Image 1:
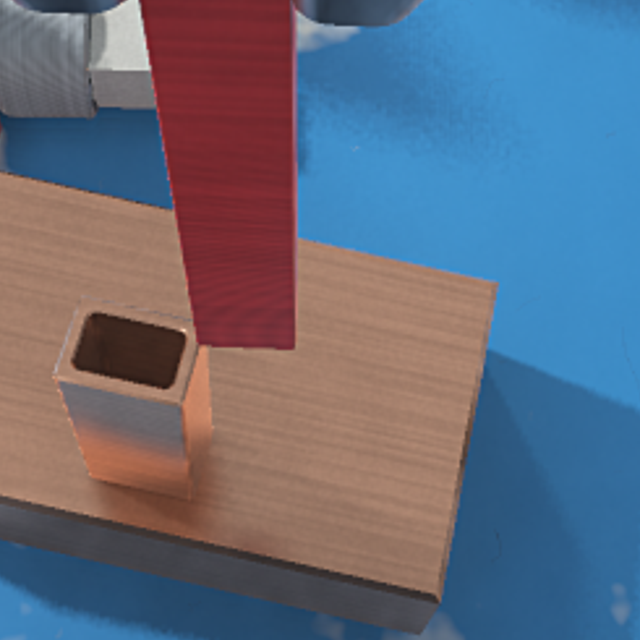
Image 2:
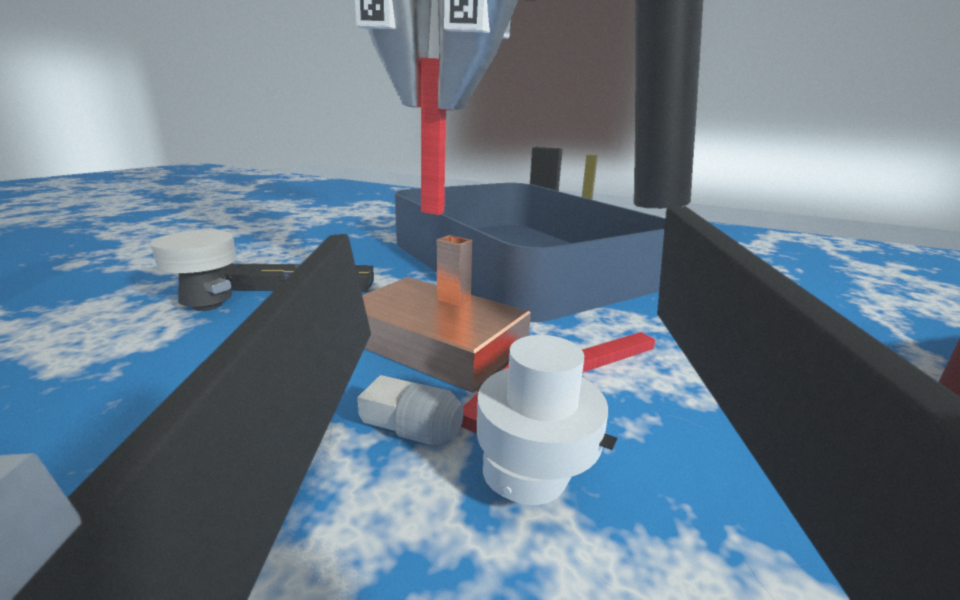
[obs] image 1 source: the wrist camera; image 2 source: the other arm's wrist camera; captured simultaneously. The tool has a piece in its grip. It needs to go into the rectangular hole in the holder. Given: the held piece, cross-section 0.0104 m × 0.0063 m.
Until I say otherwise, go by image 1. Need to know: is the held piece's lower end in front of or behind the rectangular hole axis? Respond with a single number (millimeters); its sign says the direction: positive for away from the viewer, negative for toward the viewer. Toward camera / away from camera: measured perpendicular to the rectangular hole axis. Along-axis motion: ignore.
-4.3

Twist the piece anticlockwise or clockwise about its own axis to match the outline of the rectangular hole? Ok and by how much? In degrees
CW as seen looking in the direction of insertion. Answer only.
10° clockwise

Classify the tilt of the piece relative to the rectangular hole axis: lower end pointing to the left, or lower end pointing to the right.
right

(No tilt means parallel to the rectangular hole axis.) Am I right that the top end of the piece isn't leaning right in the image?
Yes

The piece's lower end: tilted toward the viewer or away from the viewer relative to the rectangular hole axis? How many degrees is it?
3° toward

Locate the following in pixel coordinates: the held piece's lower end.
(247,322)

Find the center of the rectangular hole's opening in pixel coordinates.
(130,348)

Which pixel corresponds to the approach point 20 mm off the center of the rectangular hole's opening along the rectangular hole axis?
(112,261)

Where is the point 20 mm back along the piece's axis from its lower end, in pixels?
(238,212)

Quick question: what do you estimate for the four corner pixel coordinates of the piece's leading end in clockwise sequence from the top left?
(201,294), (298,298), (295,350), (196,346)

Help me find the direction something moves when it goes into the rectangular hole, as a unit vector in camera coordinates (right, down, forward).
[-0.07, 0.38, 0.92]

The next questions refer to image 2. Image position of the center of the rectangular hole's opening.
(454,239)

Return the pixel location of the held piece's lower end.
(432,211)

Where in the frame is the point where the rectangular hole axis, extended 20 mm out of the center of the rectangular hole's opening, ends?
(454,200)

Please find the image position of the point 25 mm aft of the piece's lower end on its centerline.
(433,162)

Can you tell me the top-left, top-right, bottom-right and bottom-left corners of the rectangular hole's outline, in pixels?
(440,239), (449,236), (468,239), (459,243)

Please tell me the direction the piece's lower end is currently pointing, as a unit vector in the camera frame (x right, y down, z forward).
[-0.06, 0.90, 0.43]

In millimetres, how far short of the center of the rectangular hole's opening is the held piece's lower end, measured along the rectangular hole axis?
12.5 mm

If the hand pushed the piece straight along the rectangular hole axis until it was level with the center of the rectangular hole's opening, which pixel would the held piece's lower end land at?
(432,235)

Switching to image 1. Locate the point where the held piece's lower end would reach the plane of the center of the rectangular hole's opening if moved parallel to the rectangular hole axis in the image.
(247,371)
